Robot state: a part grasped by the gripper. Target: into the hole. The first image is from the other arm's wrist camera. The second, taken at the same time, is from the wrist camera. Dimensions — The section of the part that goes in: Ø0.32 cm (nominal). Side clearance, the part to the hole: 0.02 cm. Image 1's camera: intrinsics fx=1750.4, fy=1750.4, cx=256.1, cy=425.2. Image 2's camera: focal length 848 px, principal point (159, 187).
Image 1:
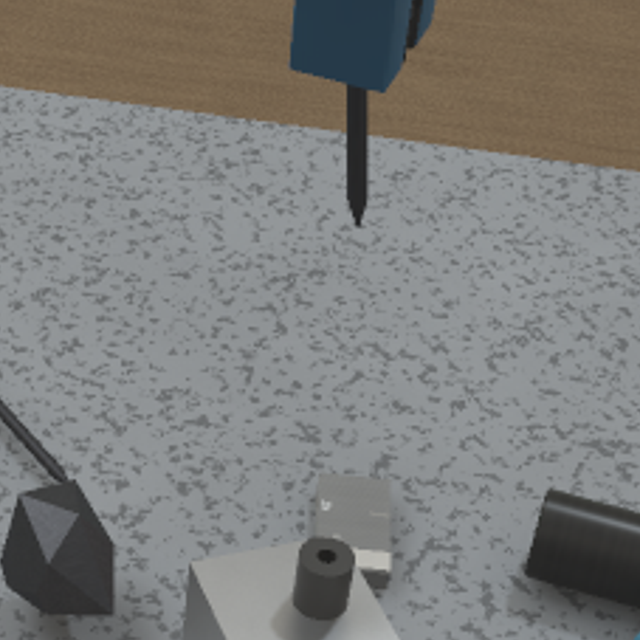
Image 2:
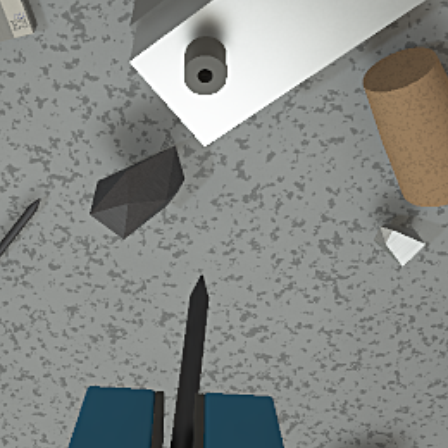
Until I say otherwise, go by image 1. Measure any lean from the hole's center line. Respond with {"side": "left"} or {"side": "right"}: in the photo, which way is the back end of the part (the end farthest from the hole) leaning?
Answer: {"side": "left"}

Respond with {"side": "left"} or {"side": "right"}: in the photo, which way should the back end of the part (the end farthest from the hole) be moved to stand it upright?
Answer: {"side": "right"}

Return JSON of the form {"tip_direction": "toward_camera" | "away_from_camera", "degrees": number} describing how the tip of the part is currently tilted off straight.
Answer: {"tip_direction": "toward_camera", "degrees": 6}

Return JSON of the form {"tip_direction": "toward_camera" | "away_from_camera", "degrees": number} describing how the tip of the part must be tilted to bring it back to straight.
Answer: {"tip_direction": "away_from_camera", "degrees": 6}

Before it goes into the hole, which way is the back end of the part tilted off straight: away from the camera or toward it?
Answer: The back end is tilted 6° away from the camera.

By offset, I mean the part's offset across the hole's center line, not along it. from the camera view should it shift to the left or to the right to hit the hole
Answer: to the right
